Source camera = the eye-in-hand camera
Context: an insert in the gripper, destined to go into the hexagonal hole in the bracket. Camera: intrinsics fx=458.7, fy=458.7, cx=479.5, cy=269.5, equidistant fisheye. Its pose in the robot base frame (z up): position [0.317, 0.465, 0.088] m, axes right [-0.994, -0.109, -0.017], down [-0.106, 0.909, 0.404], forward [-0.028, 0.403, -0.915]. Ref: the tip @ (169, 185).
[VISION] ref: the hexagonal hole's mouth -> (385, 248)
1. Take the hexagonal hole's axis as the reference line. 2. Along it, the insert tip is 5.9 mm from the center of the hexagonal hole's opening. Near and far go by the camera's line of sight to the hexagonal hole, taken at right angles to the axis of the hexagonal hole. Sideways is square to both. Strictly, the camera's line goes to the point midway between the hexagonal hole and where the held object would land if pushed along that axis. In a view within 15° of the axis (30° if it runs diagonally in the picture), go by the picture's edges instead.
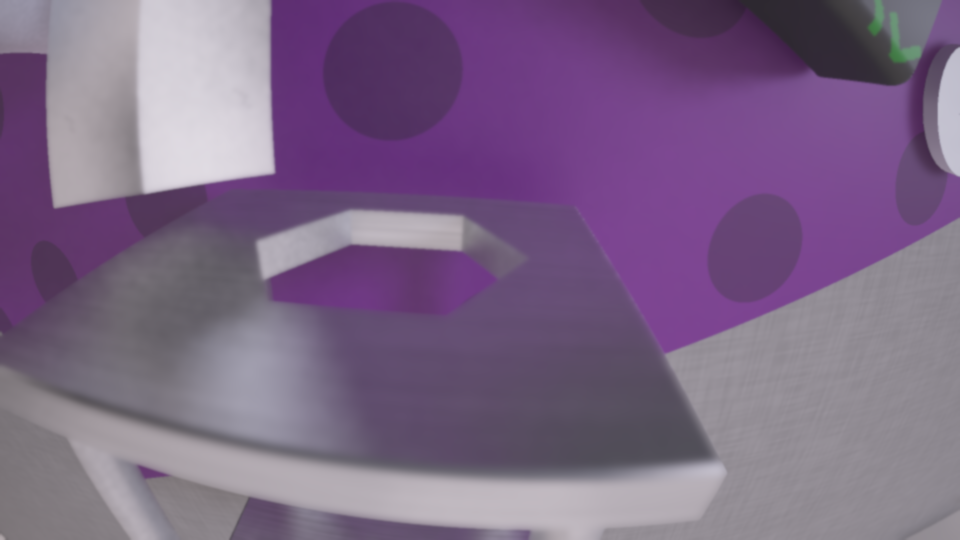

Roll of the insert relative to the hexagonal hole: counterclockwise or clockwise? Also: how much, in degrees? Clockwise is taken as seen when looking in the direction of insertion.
0°

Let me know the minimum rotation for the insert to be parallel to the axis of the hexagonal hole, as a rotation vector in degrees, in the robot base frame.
[-8, 0, -5]

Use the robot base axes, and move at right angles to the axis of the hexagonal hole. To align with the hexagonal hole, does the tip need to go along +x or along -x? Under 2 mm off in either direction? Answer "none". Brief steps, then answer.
Move right ≈ 21.3 mm, along [-0.89, -0.04, -0.46]
Move farther from the camera ≈ -10.9 mm, along [0.46, 0.02, -0.89]
x: 21.3 × -0.89 + -10.9 × 0.46 = -24.0 mm
Final answer: -x

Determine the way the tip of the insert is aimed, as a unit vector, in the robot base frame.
[-0.14, 0.98, 0.15]

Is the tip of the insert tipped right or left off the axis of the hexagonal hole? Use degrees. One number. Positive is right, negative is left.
1

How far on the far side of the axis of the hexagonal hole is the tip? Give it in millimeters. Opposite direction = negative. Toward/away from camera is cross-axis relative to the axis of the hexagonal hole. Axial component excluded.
10.9

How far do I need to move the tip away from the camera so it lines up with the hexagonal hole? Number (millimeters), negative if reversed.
-10.9

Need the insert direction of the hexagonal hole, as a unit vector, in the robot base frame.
[-0.05, 1.00, 0.00]

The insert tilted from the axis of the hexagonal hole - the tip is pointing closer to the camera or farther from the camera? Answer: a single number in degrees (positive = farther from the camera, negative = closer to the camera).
-10

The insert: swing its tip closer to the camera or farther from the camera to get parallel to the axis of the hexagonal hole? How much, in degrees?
10° farther
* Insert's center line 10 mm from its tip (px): (164, 91)
